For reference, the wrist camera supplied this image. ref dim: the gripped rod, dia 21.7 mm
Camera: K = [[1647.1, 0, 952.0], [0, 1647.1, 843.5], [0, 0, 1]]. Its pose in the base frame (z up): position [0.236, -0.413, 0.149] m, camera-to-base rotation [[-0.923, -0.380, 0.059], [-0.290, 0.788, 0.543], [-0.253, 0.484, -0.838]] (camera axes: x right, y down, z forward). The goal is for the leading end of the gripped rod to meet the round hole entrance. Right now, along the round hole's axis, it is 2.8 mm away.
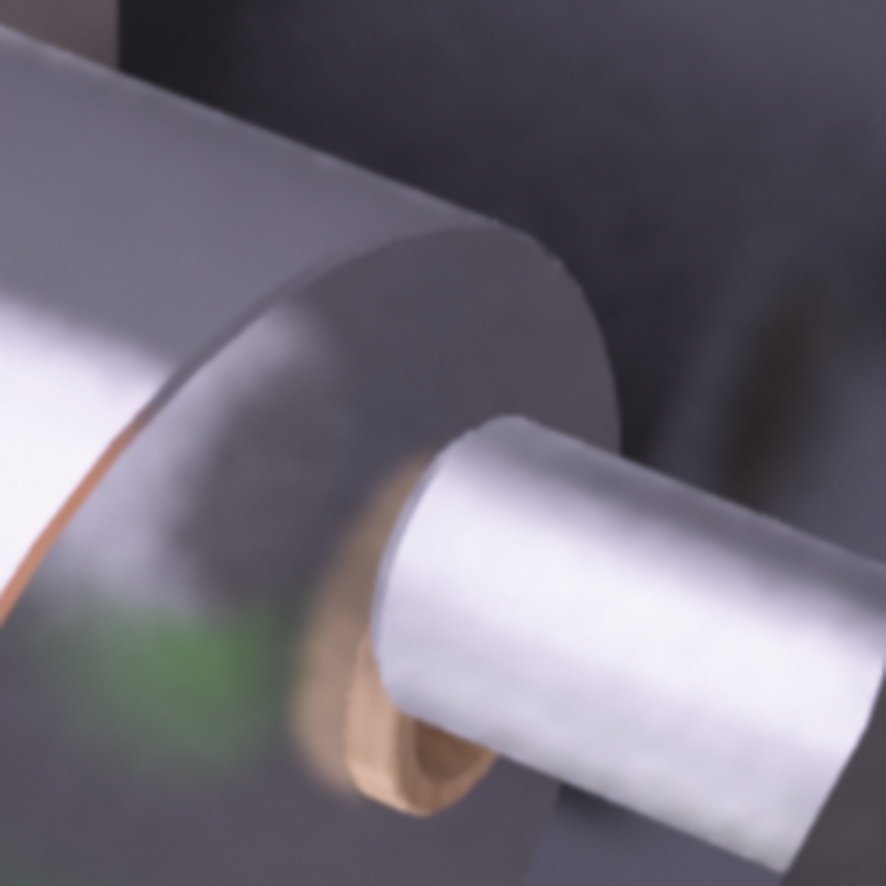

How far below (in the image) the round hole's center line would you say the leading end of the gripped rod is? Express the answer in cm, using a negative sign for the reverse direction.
-0.55
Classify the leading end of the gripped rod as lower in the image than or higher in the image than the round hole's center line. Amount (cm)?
0.55 cm higher
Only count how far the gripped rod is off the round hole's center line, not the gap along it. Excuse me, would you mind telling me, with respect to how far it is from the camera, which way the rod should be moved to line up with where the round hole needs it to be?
Farther from the camera
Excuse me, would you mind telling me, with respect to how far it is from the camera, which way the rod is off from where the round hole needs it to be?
Too near the camera
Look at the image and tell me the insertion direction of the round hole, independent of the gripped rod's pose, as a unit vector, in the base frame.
[1.00, 0.00, 0.00]
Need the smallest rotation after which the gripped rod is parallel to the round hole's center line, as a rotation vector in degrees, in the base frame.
[0, -1, 0]
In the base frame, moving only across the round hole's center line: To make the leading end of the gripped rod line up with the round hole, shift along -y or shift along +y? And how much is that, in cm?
1.61 cm +y
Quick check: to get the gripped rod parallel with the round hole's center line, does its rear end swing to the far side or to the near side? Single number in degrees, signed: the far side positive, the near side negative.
1
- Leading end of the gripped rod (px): (447, 559)
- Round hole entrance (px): (488, 655)
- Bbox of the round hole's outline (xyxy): [414, 524, 555, 783]
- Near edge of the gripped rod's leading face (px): (391, 532)
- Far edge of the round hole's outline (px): (532, 671)
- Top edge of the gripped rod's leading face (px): (498, 435)
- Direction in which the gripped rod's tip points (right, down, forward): [-0.92, -0.38, 0.08]
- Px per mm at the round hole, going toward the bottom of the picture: 12.2
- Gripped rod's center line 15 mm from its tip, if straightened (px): (646, 640)
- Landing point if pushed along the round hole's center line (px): (410, 544)
